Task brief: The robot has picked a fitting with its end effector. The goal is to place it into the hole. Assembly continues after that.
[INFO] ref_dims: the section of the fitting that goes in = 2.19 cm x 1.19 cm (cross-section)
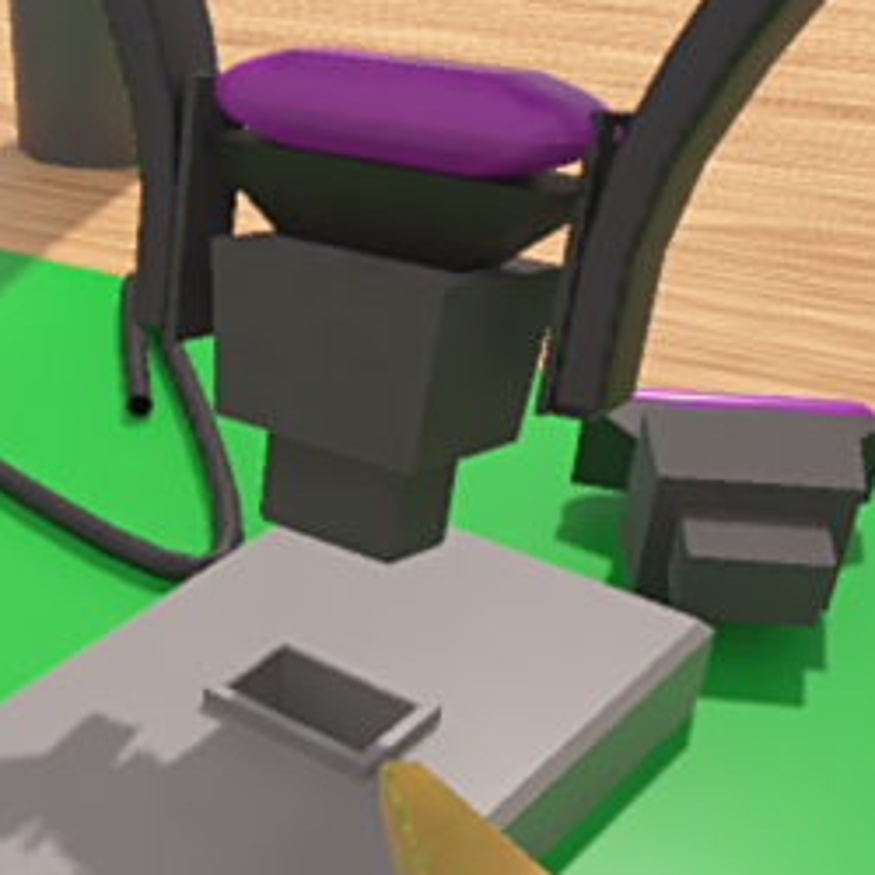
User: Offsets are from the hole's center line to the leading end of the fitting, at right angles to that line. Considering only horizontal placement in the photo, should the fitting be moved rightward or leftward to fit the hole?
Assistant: It should be moved leftward.

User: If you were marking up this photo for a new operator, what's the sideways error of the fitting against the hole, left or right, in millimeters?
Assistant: Right, 2.4 mm

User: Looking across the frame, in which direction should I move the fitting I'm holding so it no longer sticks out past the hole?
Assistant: To the left.

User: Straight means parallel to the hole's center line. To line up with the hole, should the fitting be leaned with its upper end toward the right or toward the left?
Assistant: Its upper end should be leaned toward the left.

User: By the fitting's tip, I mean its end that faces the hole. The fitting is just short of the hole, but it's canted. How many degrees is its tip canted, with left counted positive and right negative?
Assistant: +3°

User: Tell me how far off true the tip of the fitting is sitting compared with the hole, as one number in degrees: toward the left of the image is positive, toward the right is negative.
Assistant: 3°

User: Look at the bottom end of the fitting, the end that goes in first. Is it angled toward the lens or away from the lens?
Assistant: toward

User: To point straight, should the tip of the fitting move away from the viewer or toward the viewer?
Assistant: away

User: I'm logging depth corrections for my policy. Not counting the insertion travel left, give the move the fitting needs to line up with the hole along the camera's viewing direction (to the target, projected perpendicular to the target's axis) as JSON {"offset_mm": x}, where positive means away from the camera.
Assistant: {"offset_mm": -5.8}

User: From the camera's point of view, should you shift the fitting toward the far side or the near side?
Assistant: The near side

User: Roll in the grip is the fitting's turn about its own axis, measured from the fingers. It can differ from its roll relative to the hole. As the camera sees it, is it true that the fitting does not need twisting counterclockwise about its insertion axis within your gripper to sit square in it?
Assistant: No

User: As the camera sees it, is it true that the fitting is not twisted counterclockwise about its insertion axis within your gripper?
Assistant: Yes
